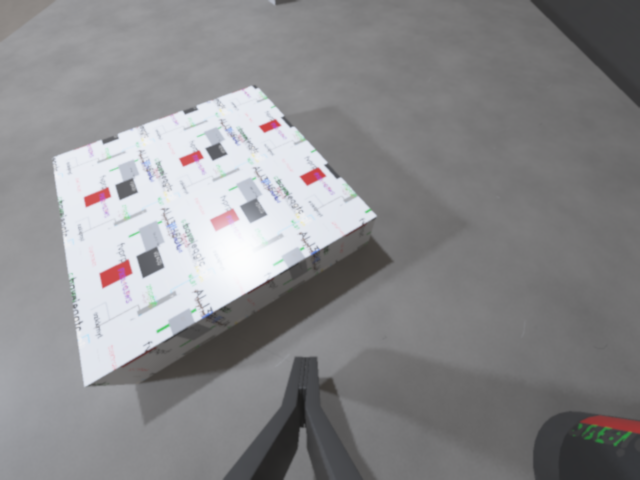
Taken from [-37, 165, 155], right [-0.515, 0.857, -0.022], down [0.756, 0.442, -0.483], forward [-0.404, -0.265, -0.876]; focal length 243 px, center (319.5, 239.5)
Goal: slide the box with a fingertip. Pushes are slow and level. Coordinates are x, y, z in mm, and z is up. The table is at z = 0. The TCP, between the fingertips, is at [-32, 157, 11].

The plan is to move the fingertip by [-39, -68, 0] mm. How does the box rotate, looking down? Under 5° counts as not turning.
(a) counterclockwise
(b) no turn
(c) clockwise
b
